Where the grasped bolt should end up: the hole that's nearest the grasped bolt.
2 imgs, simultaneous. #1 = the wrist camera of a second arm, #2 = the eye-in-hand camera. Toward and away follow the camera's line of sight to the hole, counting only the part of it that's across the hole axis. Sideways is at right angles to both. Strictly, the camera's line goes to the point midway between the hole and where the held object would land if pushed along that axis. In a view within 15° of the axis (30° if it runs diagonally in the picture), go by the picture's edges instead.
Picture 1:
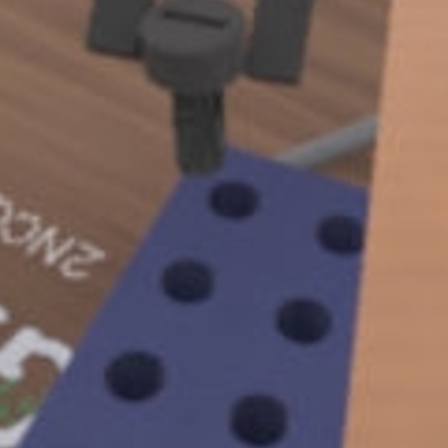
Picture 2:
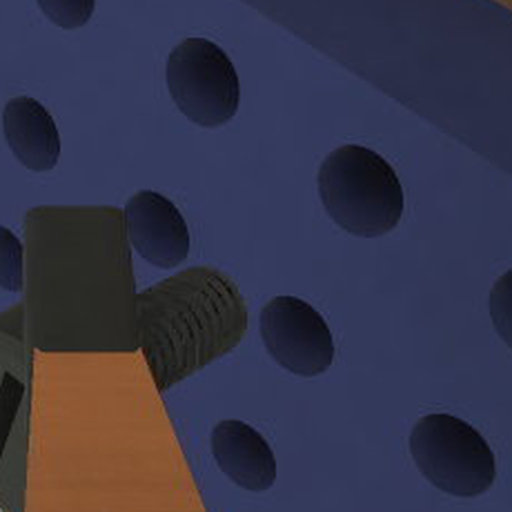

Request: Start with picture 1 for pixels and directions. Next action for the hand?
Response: Swing the grasped bolt's tail end 6 deg to the right and 3 deg toward the viewer, pivoting on its tip. Move the grasped bolt 2.3 mm toward the viewer. Then slide it straight in.
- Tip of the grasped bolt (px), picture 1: x=200, y=161
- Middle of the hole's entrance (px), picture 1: x=188, y=281
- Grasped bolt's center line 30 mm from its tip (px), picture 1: x=193, y=32
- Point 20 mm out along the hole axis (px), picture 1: x=194, y=209
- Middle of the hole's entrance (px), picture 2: x=359, y=191
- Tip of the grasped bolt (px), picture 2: x=209, y=308
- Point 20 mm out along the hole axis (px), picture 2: x=253, y=259
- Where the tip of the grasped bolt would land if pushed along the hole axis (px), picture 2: x=376, y=199
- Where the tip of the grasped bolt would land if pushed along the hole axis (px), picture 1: x=190, y=272

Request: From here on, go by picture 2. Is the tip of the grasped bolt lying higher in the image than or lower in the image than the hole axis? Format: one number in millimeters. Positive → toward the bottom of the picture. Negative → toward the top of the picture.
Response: +1.8

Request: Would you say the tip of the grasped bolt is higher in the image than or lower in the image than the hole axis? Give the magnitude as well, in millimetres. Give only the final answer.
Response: Lower, 1.8 mm
